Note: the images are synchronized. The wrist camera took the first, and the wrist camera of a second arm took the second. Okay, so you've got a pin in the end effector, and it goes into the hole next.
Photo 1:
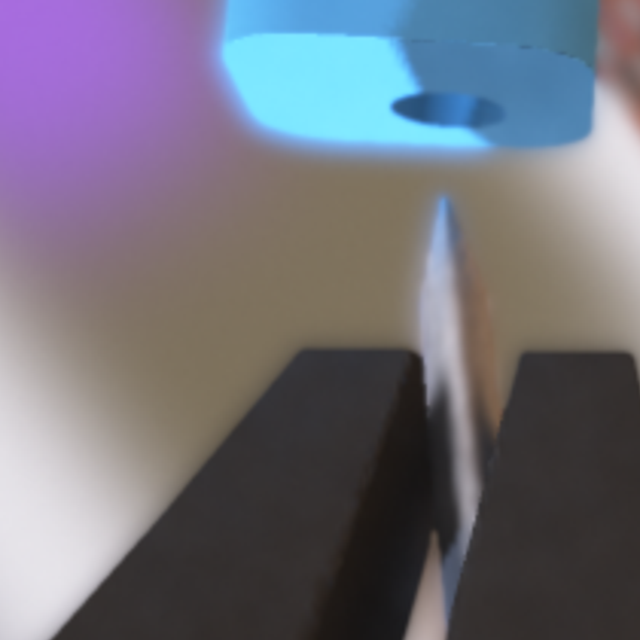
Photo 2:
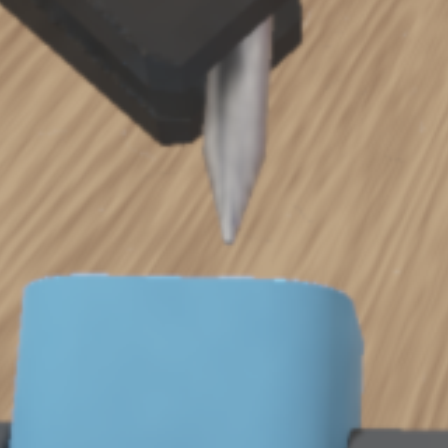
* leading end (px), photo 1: [444, 194]
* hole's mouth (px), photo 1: [448, 110]
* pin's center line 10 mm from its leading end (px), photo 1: [461, 389]
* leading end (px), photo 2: [229, 242]
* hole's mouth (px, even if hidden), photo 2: [242, 325]
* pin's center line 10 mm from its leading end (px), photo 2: [238, 86]
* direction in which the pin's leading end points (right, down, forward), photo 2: [0.00, 0.91, -0.42]
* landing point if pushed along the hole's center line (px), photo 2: [224, 325]
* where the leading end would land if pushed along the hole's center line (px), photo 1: [451, 105]
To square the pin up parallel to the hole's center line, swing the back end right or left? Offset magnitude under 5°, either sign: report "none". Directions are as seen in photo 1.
left
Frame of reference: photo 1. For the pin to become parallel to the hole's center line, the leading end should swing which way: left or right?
right
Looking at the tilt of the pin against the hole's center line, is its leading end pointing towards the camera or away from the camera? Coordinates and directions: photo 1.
away
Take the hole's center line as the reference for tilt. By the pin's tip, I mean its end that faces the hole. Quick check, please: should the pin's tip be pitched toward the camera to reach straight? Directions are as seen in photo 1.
Yes
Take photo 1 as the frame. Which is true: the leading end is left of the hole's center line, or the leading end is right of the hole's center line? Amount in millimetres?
0.1 mm right
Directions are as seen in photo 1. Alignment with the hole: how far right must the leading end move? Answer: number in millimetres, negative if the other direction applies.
-0.1
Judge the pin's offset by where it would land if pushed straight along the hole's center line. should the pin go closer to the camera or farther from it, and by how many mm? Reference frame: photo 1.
farther from the camera, 1.0 mm
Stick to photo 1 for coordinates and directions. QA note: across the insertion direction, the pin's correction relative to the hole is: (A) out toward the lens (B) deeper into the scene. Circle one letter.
B
